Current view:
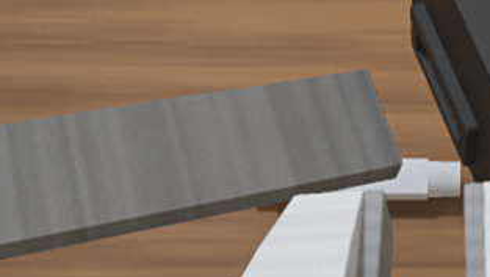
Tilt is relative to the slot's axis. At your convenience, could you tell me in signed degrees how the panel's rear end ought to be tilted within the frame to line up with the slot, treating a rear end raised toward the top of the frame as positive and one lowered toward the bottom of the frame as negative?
-7.3°
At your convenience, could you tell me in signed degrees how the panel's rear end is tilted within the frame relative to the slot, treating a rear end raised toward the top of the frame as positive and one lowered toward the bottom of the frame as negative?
+7.3°
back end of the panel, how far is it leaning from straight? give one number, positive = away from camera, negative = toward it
-13.3°
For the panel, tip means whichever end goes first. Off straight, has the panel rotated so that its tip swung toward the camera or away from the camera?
Away from the camera
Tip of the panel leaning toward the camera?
No
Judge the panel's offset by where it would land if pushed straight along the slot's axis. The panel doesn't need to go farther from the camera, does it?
No, it doesn't.
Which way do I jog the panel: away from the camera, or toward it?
toward
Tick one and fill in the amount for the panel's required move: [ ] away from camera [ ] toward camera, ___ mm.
Toward camera, 3.1 mm
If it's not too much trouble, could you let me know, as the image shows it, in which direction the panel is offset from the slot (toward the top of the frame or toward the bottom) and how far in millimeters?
Toward the bottom of the frame, 3.6 mm
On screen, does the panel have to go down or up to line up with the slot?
Up
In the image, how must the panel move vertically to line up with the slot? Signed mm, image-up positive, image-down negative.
+3.6 mm
